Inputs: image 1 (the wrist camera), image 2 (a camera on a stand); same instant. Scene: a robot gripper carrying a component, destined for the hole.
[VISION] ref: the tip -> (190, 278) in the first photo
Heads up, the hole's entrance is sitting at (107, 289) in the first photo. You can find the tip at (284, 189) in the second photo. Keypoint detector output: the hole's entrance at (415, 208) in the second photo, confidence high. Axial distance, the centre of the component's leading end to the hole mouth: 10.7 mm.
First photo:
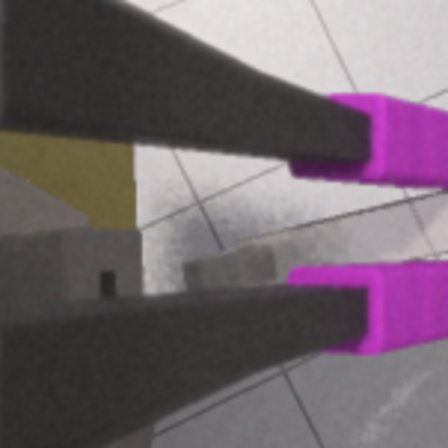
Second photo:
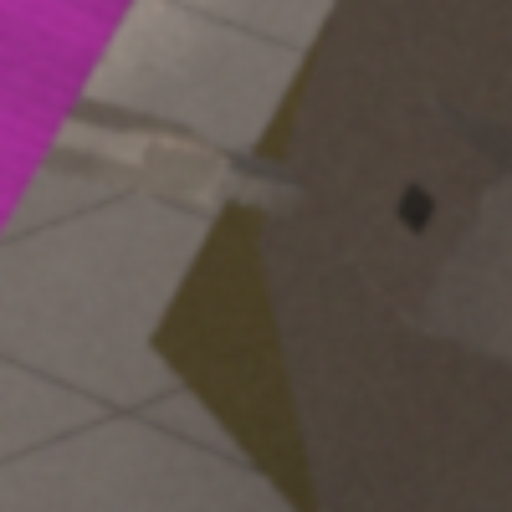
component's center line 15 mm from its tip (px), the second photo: (118, 146)
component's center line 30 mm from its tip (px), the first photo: (413, 229)
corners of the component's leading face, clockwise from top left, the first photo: (180, 260), (194, 260), (200, 296), (187, 297)
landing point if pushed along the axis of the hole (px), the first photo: (119, 281)
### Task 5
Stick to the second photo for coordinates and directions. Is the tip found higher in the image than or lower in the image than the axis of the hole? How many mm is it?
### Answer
lower, 2.3 mm
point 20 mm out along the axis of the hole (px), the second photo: (186, 116)
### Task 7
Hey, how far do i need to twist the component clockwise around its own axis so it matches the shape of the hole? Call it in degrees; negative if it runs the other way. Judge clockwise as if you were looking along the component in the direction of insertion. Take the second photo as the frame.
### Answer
0
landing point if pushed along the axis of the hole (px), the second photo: (407, 238)
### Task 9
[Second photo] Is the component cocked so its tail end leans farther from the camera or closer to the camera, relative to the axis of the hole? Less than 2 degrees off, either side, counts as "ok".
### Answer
closer
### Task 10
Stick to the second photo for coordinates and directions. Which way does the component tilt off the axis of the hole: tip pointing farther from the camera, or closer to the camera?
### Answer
farther
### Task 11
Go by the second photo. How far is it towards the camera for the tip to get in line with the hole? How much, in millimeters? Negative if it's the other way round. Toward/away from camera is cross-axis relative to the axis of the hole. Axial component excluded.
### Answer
-0.5
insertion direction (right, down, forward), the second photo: [0.90, 0.34, 0.26]
